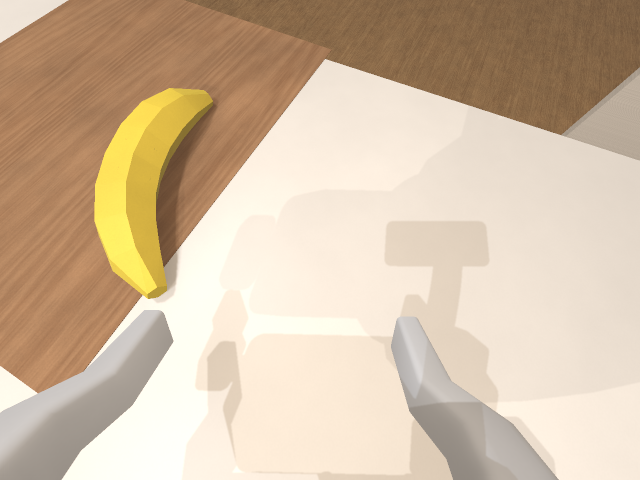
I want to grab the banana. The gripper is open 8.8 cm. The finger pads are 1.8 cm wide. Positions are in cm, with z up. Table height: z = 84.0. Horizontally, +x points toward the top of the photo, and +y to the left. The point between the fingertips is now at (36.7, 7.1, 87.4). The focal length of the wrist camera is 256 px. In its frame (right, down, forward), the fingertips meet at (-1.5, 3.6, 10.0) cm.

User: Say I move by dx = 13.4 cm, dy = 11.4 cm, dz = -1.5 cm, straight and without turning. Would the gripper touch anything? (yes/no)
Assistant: yes
